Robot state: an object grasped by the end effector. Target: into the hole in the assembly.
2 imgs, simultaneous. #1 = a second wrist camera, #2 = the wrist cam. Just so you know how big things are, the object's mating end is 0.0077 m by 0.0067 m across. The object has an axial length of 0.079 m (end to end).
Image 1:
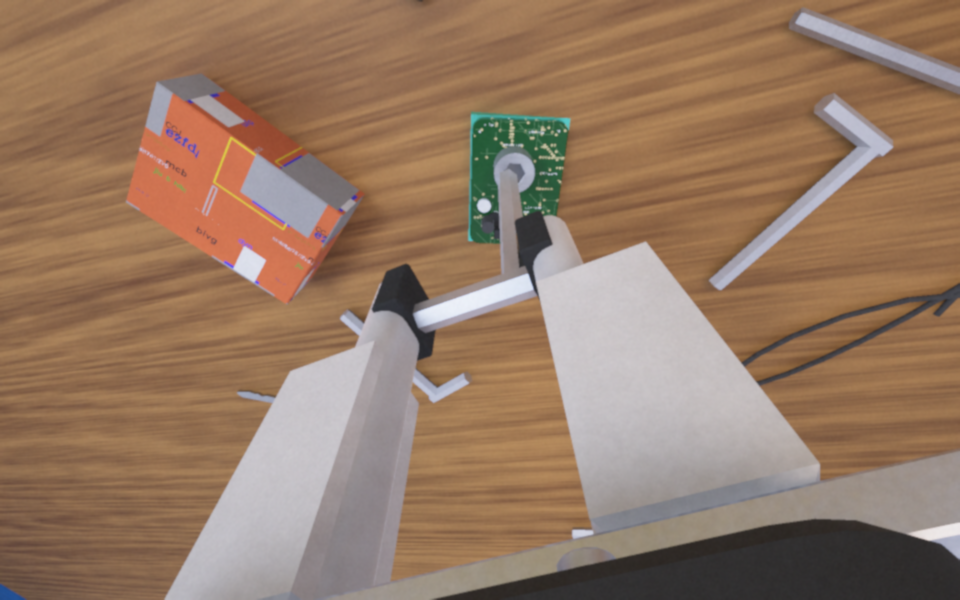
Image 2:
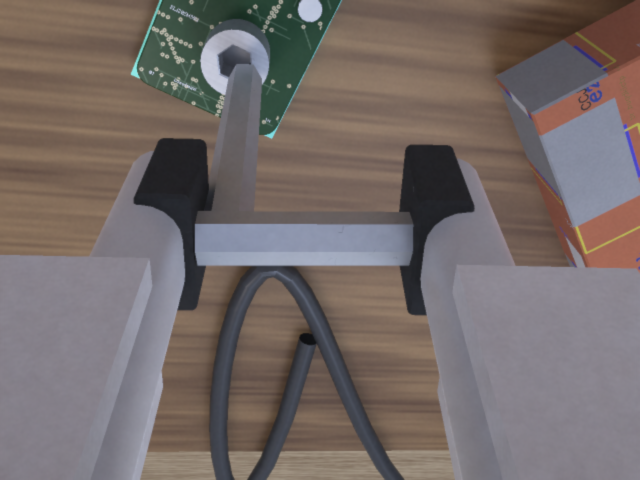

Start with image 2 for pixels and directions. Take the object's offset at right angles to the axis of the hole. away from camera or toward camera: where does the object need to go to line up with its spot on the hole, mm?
toward camera, 0.7 mm
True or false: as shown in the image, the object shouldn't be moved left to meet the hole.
False
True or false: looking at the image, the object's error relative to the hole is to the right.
True
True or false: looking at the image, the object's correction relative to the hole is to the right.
False
